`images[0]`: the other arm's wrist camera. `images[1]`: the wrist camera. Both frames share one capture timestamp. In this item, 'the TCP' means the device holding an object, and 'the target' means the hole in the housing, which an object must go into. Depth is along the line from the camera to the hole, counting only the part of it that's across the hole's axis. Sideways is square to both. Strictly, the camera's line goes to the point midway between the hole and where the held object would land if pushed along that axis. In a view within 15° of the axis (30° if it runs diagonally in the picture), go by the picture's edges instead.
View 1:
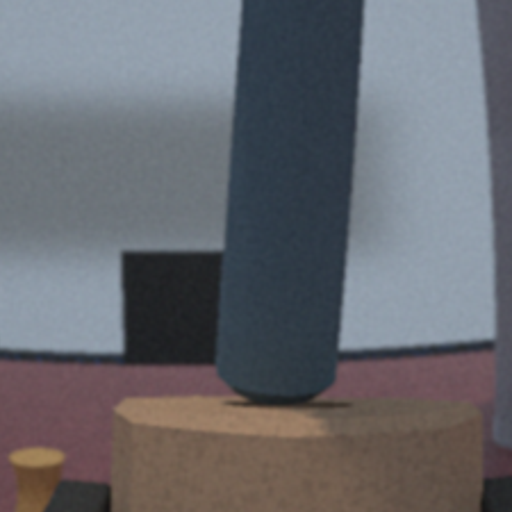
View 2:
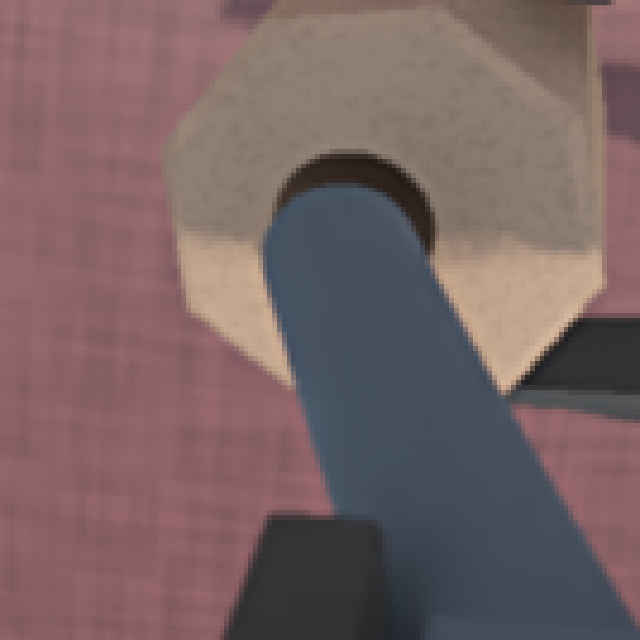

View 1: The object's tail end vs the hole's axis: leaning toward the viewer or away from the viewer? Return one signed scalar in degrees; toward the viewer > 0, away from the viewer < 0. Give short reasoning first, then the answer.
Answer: If it were straight, the object would be seen about 88° from end-on
It's seen about 70° from end-on
Its tail end leans 88 - 70 = 18° toward the viewer, so its tip points away from the viewer
Final answer: 18

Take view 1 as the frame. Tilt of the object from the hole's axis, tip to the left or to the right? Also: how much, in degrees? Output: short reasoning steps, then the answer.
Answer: Tip at [275, 389]
30 mm back along its center line: [293, 141]
If it were straight, that would be at [278, 150]
The difference has a component of 14.8 px to the right
At about 8.26 px/mm, that's 14.8 / 8.26 = 1.8 mm
Its tail end leans asin(1.8 / 30) = 3° that way, so its tip points to the left
Final answer: Left, 3°

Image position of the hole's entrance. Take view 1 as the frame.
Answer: [289, 404]

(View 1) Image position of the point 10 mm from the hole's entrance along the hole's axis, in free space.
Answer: [290, 322]

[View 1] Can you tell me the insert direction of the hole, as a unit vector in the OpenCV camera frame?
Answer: [-0.01, 0.93, -0.37]

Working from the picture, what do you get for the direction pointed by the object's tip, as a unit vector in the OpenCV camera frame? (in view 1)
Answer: [-0.07, 1.00, -0.07]

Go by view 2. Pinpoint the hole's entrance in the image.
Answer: [353, 227]

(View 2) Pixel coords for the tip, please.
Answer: [335, 249]

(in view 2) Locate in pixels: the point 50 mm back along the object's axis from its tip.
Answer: [461, 544]

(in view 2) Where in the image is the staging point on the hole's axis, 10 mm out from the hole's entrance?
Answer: [336, 270]

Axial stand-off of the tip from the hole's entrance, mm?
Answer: 1.8 mm

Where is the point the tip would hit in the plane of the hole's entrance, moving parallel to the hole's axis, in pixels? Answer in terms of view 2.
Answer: [338, 242]

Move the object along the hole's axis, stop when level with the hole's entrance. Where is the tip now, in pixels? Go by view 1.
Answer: [274, 403]

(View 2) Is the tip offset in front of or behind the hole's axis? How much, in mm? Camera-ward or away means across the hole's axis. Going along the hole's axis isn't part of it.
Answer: Behind, 2.0 mm

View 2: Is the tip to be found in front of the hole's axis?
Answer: No
